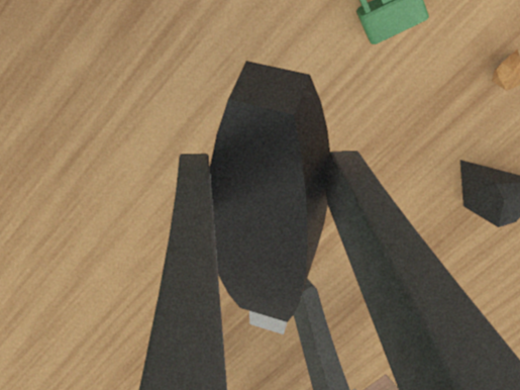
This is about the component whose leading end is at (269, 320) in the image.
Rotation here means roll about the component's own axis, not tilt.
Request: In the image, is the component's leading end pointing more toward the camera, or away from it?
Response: Away

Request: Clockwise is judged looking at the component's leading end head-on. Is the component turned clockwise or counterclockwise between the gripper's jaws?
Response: Counterclockwise

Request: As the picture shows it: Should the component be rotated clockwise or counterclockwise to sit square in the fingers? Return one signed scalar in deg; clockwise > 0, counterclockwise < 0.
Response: -22
